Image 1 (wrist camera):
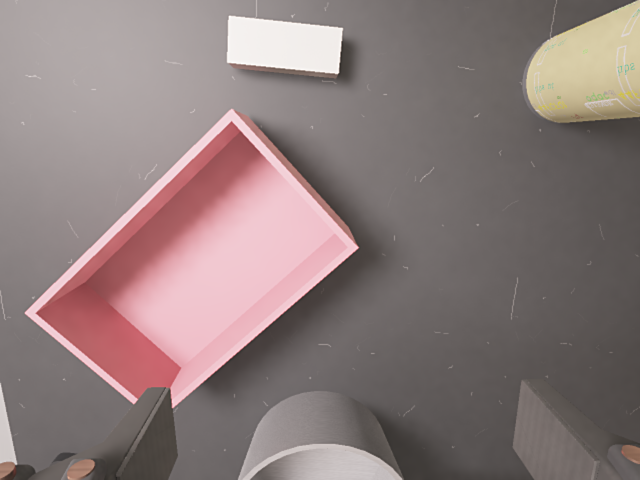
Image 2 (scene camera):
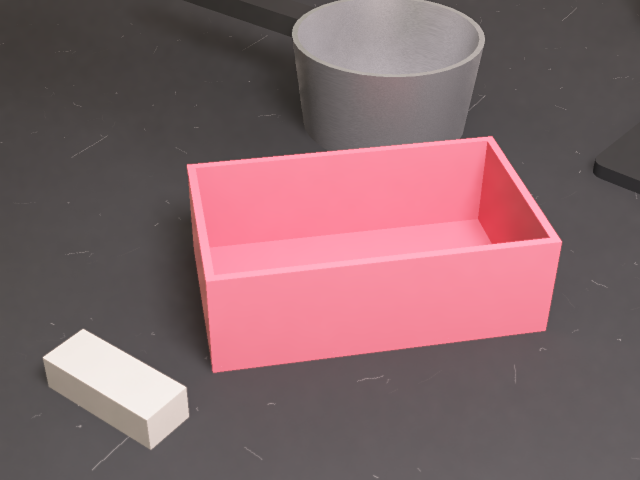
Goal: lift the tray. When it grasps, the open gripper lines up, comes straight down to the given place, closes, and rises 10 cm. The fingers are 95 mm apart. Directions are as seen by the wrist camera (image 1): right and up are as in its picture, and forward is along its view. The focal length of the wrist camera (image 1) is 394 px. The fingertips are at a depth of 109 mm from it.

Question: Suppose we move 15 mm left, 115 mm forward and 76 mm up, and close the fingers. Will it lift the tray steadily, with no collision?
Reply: Yes

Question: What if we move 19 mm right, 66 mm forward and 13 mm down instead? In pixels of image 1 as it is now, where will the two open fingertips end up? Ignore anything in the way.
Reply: (273, 381) and (485, 377)

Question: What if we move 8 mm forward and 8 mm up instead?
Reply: (184, 382) and (503, 375)

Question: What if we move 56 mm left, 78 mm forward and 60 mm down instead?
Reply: (115, 474) and (317, 468)
